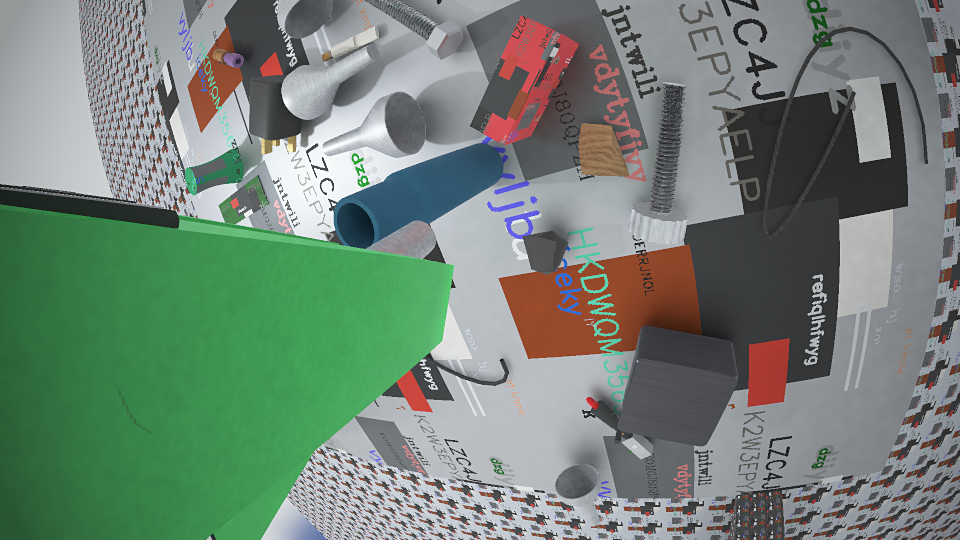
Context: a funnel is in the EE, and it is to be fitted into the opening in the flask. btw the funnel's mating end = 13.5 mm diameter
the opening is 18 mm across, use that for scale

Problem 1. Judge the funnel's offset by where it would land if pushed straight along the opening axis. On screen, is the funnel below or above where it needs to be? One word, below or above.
below

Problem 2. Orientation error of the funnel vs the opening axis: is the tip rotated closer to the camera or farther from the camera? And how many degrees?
farther, 4 degrees

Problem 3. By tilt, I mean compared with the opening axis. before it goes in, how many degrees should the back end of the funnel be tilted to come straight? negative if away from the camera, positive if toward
-4°

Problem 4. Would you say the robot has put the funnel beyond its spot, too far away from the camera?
No

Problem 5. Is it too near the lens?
Yes
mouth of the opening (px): (354, 227)
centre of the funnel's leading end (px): (420, 237)
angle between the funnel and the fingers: 27 degrees
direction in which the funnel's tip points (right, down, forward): [0.36, -0.43, 0.83]
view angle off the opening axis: 48 degrees
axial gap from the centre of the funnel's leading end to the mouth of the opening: 2 mm
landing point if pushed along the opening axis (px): (423, 235)
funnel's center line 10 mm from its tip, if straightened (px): (401, 249)
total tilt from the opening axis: 4 degrees
